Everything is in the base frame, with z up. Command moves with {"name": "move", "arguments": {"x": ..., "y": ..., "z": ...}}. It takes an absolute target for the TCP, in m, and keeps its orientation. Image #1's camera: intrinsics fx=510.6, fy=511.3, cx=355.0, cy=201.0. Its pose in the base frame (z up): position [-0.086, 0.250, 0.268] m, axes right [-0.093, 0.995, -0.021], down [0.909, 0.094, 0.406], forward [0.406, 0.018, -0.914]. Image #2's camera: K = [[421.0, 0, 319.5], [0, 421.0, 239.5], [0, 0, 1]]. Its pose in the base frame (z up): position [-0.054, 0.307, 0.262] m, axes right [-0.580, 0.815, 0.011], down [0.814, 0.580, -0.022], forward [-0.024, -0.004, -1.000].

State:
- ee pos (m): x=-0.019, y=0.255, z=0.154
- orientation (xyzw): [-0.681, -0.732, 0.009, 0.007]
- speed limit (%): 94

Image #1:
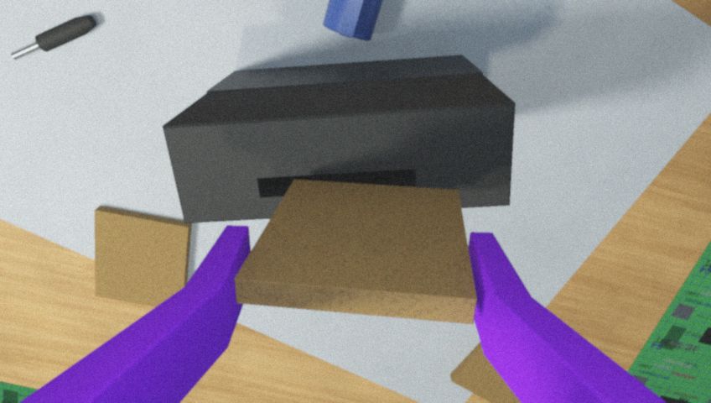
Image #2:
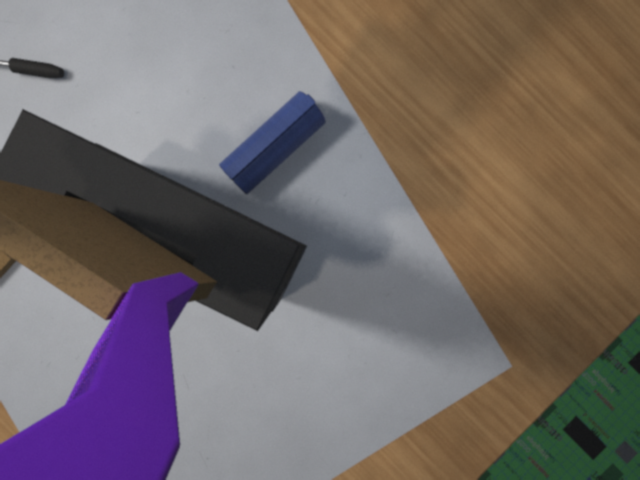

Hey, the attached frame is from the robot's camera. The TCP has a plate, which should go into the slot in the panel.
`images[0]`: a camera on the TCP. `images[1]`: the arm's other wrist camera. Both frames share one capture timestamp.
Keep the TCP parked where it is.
{"name": "move", "arguments": {"x": -0.019, "y": 0.255, "z": 0.154}}

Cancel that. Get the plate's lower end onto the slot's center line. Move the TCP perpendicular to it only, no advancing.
{"name": "move", "arguments": {"x": -0.018, "y": 0.242, "z": 0.154}}
